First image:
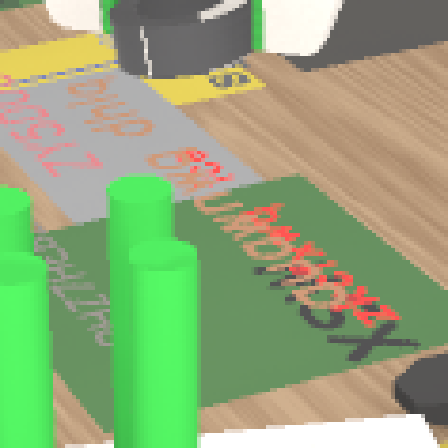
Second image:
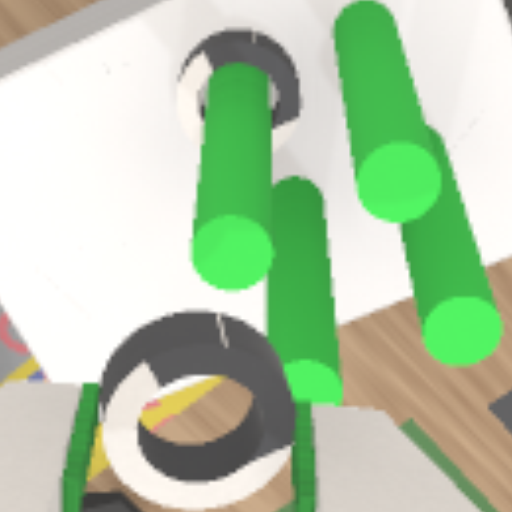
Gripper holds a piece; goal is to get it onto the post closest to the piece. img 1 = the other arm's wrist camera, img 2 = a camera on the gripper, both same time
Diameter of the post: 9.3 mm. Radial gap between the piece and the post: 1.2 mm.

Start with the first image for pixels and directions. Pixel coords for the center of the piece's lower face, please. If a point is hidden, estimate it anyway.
[188, 52]
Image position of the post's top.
[163, 254]
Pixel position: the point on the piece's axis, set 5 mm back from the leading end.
[182, 15]
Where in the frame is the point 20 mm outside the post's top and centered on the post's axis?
[161, 119]
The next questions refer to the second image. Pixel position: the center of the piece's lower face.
[193, 392]
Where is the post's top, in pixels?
[231, 253]
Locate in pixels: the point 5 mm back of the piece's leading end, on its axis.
[198, 419]
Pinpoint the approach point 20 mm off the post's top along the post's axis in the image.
[228, 336]
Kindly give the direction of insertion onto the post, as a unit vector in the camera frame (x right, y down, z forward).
[-0.01, -0.56, 0.83]
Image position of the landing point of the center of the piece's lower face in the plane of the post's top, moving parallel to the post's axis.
[203, 265]
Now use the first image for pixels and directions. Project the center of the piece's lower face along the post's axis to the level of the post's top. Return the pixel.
[189, 252]
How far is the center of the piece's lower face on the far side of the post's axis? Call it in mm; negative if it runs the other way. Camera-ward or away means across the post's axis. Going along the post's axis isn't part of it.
0.6
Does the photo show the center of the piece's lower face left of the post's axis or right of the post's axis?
Right
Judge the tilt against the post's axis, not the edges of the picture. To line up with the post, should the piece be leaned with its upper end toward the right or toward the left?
Its upper end should be leaned toward the right.
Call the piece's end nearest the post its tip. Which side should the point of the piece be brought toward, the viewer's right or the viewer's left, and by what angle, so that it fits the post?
The viewer's left, 8.0°
